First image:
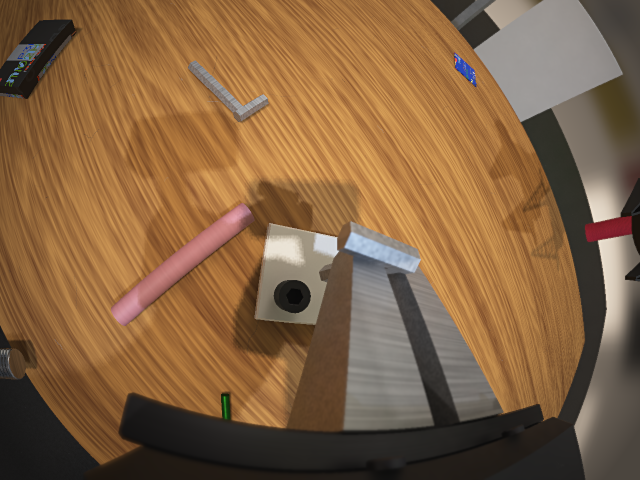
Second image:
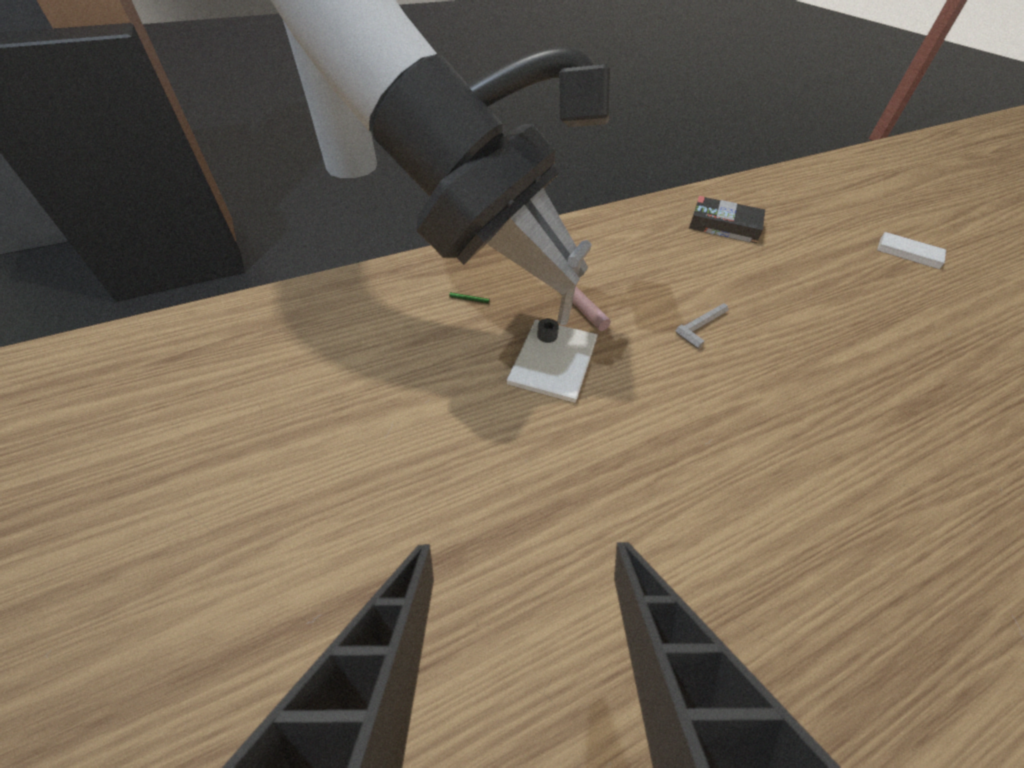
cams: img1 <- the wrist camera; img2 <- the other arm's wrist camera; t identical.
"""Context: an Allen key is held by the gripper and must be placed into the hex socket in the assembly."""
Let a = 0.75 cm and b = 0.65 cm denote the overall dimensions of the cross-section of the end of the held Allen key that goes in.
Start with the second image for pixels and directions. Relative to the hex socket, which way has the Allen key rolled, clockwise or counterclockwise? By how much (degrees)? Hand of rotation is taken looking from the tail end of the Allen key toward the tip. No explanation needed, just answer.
Clockwise, 9 degrees
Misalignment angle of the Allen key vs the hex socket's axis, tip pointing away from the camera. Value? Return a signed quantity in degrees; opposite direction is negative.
-1
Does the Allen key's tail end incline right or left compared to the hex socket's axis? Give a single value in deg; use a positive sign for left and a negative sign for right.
-3
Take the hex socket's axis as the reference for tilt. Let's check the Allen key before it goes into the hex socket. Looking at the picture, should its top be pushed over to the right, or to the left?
Left
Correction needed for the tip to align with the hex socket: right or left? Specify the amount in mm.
Left, 9.2 mm
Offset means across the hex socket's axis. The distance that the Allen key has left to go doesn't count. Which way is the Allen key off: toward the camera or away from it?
Toward the camera, 10.1 mm.
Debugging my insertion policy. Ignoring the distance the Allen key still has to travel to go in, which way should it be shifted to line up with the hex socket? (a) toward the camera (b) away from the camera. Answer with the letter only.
b
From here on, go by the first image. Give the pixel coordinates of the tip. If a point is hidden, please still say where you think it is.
[326, 274]
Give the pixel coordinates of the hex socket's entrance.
[295, 296]
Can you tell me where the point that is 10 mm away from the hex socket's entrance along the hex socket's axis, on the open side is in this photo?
[302, 297]
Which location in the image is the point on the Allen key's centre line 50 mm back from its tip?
[403, 256]
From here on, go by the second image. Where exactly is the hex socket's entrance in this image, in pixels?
[548, 325]
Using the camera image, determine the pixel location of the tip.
[562, 322]
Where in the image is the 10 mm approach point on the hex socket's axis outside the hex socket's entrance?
[549, 314]
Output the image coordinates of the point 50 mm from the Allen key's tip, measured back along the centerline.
[575, 257]
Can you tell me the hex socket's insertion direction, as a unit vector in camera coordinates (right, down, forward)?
[-0.02, 0.66, 0.75]
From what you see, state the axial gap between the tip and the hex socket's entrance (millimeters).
13.1 mm
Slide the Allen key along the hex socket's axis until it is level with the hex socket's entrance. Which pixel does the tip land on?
[560, 336]
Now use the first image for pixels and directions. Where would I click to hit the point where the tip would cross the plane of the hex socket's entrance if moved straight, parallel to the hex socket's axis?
[314, 275]
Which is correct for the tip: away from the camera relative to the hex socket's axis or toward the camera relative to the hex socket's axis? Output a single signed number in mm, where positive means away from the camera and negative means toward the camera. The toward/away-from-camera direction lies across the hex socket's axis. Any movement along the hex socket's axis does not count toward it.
9.2
